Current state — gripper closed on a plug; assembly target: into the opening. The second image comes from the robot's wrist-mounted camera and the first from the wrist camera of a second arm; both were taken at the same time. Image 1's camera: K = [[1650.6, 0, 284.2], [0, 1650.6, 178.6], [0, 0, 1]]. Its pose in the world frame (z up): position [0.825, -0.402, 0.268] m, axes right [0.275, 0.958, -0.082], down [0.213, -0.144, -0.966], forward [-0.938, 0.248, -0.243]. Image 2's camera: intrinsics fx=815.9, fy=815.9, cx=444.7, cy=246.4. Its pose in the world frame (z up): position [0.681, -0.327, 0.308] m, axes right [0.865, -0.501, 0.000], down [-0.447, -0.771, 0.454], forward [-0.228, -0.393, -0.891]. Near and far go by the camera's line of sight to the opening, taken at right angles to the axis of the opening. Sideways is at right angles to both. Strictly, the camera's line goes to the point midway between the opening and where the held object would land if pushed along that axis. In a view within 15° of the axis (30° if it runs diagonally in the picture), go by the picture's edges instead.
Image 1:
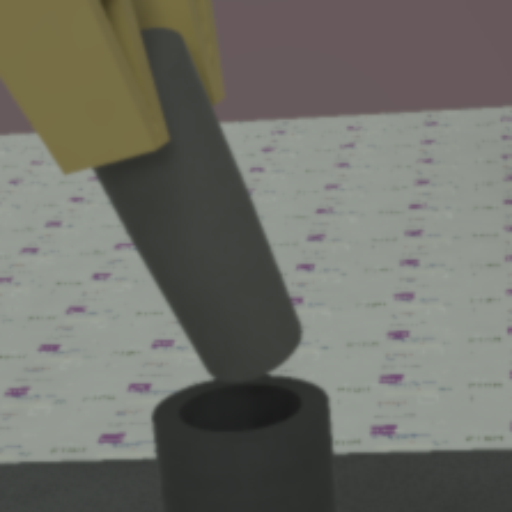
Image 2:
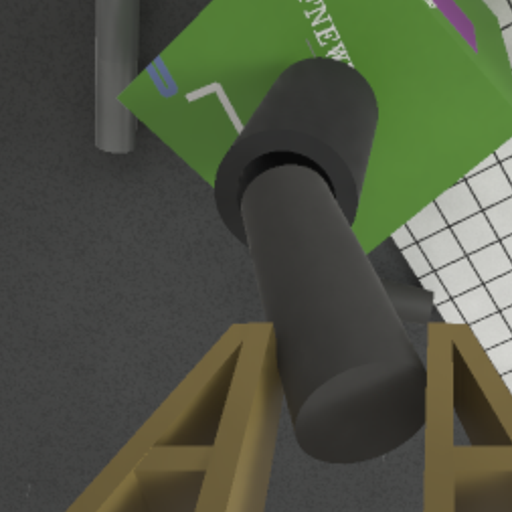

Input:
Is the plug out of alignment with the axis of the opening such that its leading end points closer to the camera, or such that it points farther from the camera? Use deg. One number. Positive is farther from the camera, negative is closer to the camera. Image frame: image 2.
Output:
-1
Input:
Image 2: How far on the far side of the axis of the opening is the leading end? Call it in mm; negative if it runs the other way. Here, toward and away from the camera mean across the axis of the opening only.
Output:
-3
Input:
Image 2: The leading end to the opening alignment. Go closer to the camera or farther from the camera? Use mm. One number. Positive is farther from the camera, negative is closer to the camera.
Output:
3
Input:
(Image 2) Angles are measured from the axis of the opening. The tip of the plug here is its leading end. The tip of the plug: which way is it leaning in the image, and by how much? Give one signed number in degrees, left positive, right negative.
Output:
24°
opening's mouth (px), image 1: x=240, y=407
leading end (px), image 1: x=253, y=346
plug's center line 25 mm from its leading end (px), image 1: x=176, y=187
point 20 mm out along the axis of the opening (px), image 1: x=226, y=256
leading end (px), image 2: x=286, y=203
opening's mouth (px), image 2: x=286, y=197
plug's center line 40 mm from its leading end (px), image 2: x=361, y=401
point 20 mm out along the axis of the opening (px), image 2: x=260, y=256
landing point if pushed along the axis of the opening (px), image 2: x=296, y=180
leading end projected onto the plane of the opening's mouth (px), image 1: x=259, y=413
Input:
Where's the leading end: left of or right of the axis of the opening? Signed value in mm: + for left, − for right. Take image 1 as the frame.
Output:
-2
